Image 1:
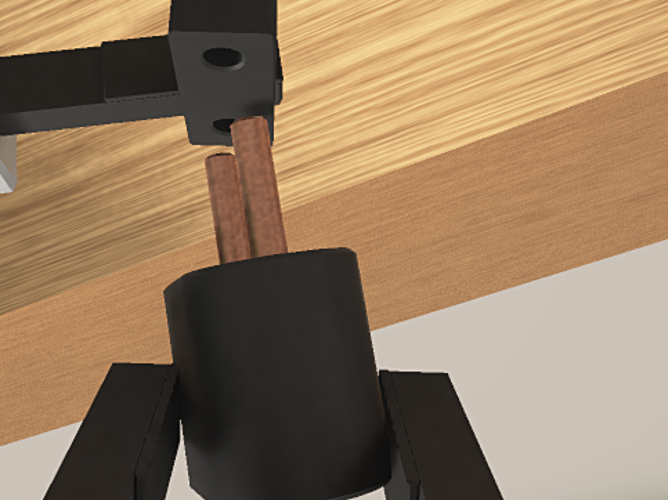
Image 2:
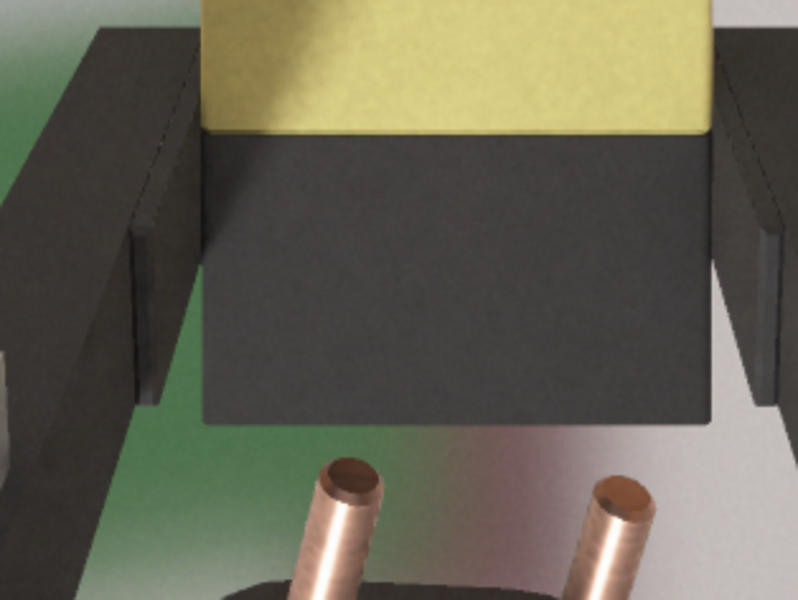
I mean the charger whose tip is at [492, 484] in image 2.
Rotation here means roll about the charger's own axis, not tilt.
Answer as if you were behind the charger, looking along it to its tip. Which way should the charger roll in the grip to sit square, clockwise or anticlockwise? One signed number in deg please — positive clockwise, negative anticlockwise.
-14.2
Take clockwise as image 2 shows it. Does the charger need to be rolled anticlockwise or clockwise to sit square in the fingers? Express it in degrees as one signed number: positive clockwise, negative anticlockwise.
+14.2
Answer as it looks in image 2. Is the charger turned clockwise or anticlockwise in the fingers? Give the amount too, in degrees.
14.2 degrees anticlockwise
